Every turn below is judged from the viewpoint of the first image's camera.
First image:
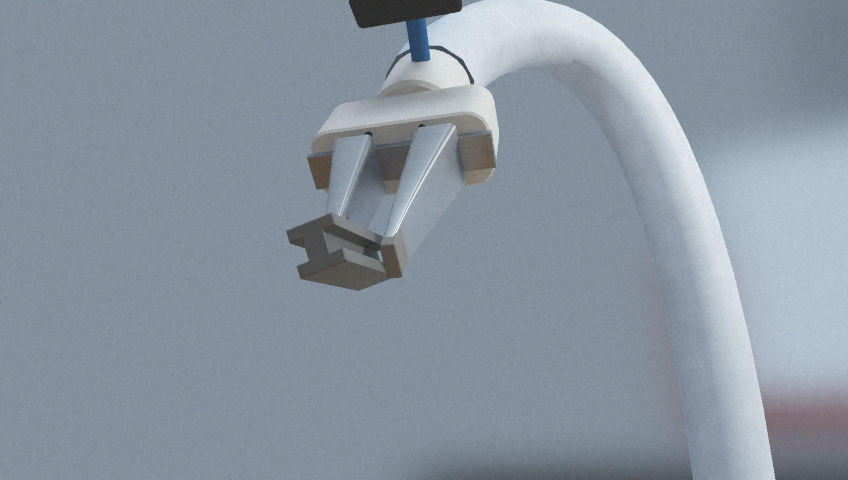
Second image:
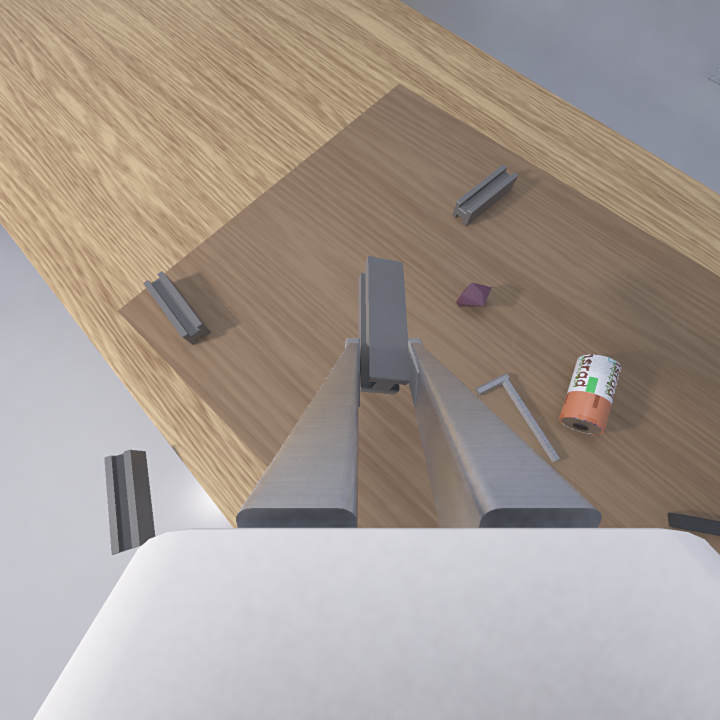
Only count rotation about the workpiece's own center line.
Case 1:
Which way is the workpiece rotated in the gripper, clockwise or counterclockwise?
Counterclockwise
